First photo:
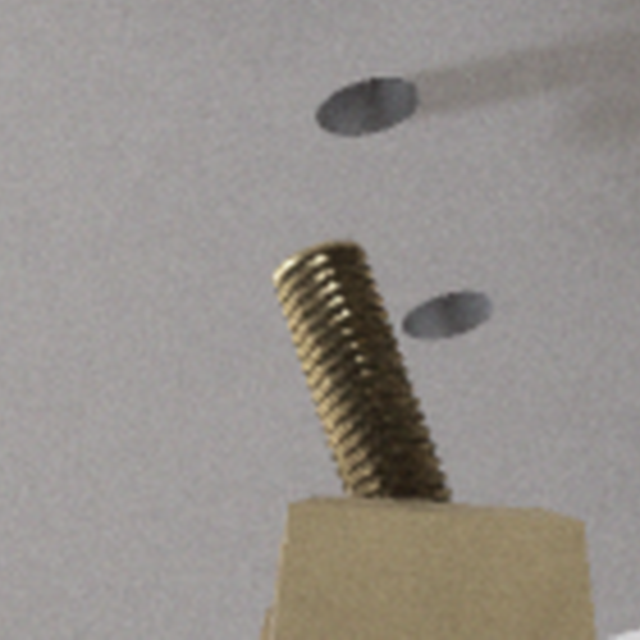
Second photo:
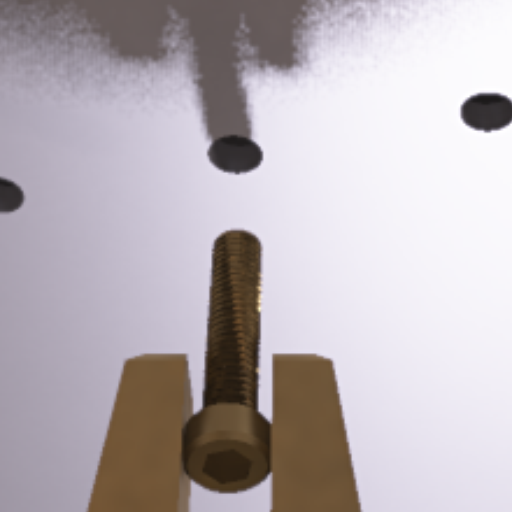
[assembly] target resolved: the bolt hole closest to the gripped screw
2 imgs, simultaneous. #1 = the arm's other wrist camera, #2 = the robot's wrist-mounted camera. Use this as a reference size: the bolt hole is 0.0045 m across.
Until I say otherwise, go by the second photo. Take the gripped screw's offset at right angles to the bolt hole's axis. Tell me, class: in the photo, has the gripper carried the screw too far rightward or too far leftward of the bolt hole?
It has carried it too far rightward.
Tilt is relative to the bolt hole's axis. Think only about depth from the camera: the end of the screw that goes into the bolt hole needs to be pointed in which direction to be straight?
Toward the camera
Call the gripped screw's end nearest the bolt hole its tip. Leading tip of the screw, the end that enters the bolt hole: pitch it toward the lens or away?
Toward the lens
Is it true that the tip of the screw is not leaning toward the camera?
Yes
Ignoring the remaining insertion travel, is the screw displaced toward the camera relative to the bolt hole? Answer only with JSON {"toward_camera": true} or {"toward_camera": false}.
{"toward_camera": false}
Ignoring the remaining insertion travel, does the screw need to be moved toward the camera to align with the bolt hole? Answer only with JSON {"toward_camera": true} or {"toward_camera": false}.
{"toward_camera": true}
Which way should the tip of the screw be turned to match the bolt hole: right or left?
Right
